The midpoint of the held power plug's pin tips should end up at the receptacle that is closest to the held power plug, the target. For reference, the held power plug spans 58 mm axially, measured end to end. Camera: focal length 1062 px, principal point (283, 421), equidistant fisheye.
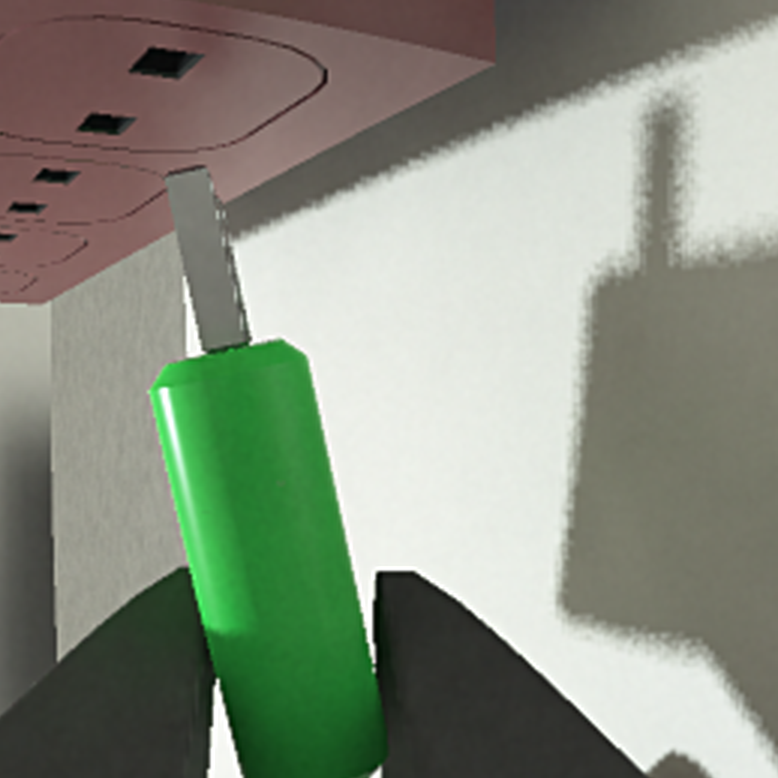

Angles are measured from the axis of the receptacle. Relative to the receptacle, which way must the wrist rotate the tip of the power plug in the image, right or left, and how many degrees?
Right, 14 degrees
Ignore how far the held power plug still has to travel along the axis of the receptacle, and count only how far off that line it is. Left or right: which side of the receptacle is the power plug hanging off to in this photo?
right
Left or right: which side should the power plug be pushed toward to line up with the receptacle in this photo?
left
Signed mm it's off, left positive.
-7.1 mm
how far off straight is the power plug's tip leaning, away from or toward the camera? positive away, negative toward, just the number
-4°
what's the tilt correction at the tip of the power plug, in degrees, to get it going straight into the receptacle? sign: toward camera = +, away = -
-4°
